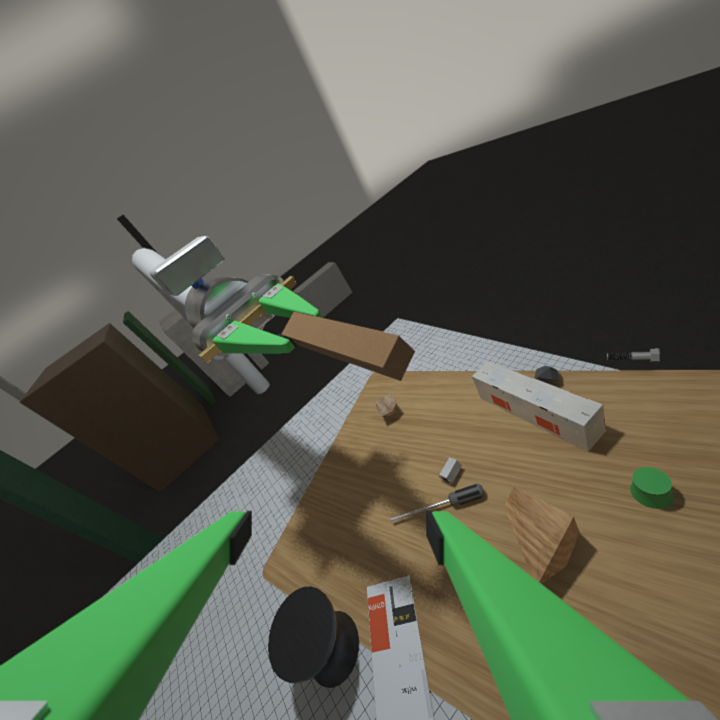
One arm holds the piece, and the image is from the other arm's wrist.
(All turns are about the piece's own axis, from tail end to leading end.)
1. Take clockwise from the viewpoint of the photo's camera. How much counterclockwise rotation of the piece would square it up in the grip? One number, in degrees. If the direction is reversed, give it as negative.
-20
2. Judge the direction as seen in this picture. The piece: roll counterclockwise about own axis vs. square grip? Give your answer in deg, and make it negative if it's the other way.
+20
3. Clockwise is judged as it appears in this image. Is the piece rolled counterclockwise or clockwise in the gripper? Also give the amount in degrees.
Counterclockwise, 20°
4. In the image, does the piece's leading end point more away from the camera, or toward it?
Toward
